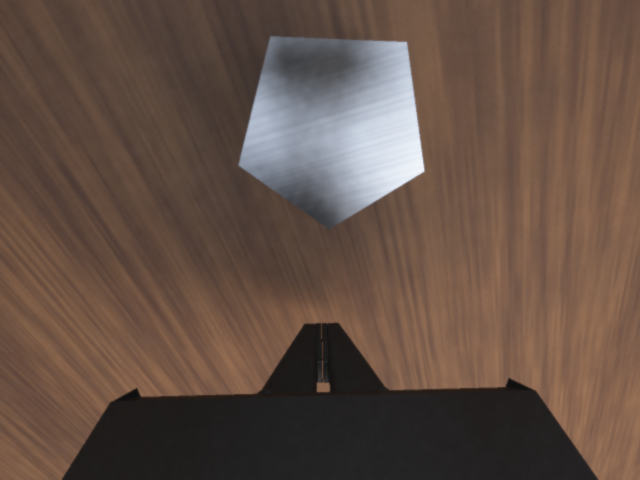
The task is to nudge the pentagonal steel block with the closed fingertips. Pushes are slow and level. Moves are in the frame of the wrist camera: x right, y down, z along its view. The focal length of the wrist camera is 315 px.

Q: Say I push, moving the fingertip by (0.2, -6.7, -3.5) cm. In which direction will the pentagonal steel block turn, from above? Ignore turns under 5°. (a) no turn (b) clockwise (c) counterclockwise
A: a
